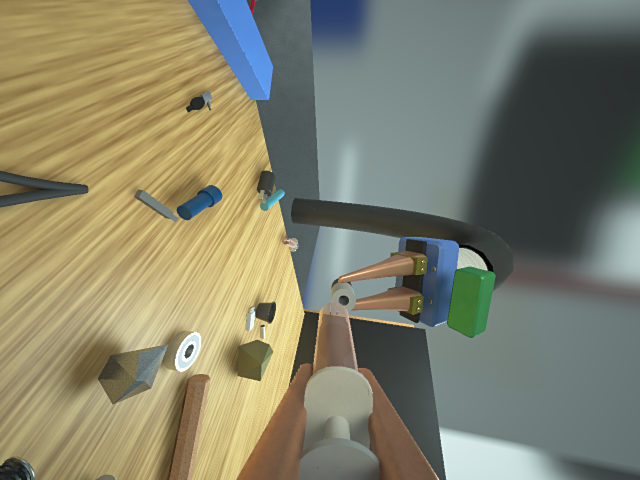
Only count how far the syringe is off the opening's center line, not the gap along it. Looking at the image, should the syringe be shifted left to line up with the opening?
No

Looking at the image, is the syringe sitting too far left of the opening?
Yes

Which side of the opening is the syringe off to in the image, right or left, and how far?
Left, 8.0 mm

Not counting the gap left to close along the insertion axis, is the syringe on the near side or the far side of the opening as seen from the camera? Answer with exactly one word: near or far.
near

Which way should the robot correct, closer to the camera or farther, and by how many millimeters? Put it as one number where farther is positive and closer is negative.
+3.1 mm

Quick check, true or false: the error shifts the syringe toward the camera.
True
